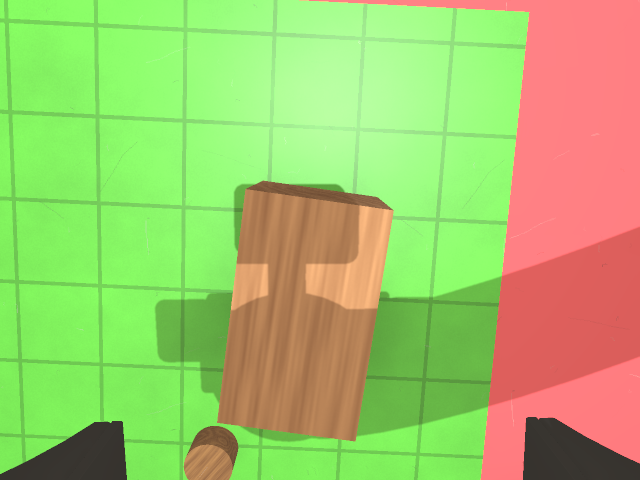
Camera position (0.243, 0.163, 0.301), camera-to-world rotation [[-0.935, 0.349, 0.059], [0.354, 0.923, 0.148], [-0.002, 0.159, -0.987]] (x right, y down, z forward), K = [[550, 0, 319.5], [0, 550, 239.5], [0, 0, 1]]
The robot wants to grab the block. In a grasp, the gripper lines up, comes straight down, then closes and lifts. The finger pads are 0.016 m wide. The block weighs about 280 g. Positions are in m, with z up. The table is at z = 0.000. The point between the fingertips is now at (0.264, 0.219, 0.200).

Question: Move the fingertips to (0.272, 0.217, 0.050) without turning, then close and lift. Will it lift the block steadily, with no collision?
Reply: Yes.

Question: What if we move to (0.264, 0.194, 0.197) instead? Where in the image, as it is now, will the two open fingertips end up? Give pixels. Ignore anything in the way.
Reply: (80, 342) and (480, 338)

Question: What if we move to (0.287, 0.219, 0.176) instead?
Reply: (75, 435) and (398, 432)

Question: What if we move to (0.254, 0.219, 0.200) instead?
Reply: (172, 441) and (571, 438)

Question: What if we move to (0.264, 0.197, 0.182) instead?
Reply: (113, 330) and (465, 327)

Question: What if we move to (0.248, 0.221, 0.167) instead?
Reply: (230, 373) and (538, 371)
